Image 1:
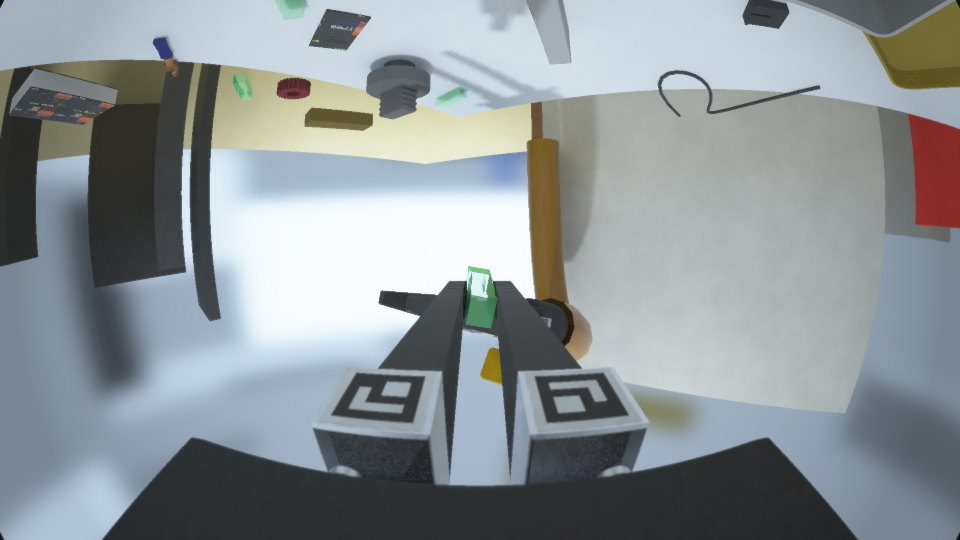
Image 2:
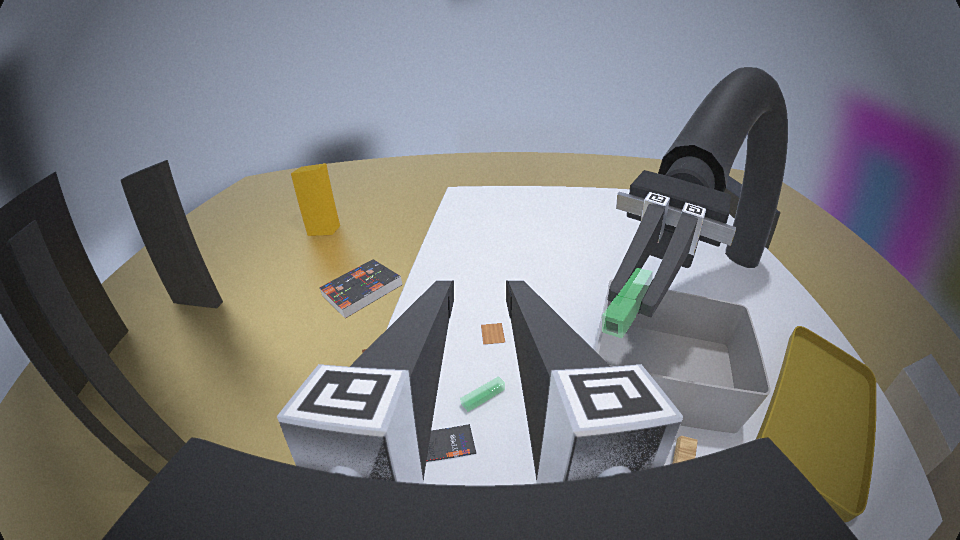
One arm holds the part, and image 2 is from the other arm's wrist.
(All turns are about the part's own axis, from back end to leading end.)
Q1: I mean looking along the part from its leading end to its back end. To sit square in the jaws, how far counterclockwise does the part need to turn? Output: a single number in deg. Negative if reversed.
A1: -10.7
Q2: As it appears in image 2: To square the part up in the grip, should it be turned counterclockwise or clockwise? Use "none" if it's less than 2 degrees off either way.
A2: clockwise
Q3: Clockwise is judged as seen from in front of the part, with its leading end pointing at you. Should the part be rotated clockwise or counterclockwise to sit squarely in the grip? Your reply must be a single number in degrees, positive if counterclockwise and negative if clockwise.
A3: -10.7
